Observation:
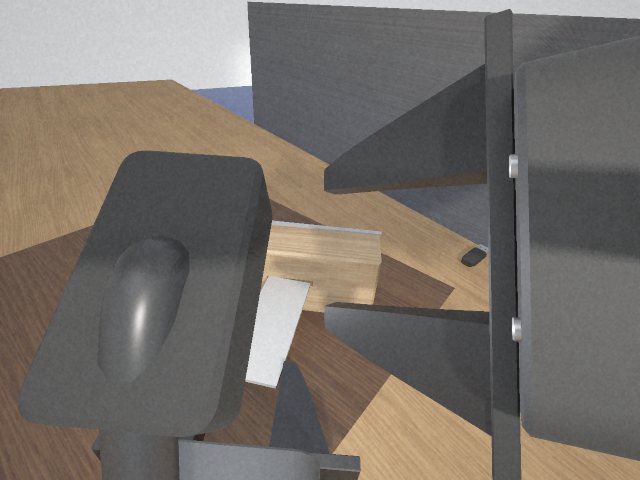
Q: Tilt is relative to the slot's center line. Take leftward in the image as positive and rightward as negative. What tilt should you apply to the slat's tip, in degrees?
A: 5°
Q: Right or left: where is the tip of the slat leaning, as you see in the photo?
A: right
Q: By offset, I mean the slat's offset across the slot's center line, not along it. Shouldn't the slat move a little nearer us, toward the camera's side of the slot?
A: No
